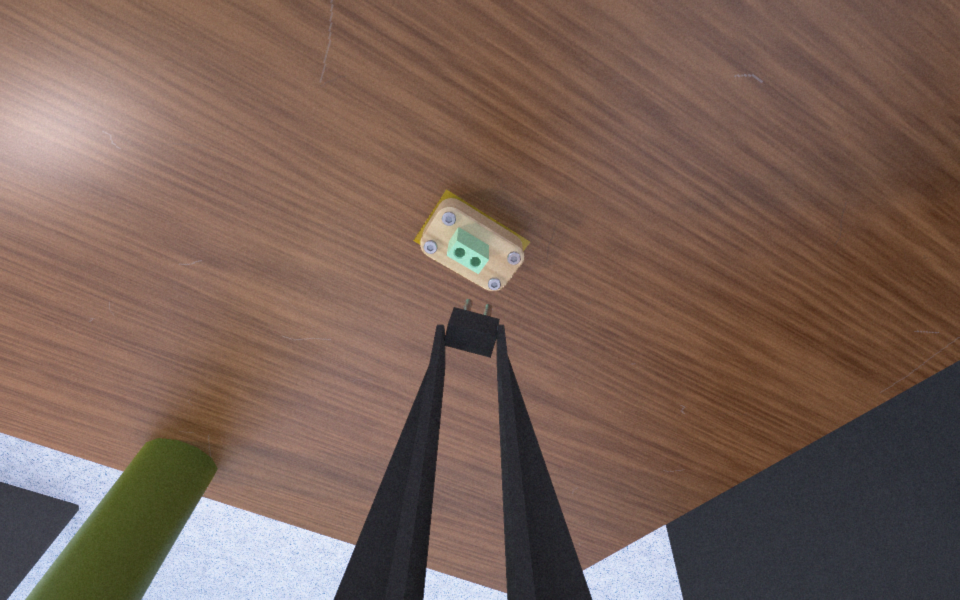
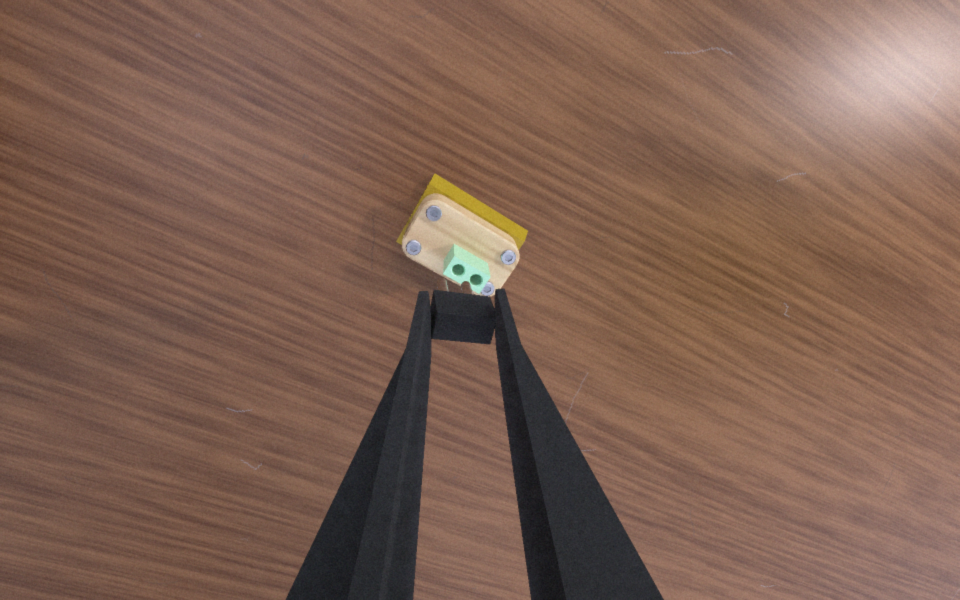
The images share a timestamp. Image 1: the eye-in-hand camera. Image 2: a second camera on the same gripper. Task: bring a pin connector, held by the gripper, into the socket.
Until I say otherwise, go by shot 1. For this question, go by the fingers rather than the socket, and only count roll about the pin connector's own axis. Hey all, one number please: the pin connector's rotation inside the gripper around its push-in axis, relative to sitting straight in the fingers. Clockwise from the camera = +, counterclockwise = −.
13°
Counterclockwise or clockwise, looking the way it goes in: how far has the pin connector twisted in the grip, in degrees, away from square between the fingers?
clockwise, 13 degrees
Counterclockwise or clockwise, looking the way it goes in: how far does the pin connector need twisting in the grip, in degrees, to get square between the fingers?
counterclockwise, 13 degrees
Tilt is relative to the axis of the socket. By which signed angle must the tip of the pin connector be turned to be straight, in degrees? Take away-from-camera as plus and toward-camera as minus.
-4°
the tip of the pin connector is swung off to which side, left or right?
right
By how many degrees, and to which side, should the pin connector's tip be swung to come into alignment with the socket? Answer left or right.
6 degrees, left
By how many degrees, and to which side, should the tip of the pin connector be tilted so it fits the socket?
6° to the left
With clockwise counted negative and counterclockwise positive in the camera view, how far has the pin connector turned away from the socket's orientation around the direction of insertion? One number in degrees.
+20°
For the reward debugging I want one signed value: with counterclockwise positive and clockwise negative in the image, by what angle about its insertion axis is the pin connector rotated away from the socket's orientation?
20°
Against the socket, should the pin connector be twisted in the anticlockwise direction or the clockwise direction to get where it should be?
clockwise
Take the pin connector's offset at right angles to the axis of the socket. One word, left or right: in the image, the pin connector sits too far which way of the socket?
right
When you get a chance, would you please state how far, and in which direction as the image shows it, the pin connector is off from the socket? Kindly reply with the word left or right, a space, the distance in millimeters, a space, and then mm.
right 5.4 mm
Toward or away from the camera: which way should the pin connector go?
Toward the camera
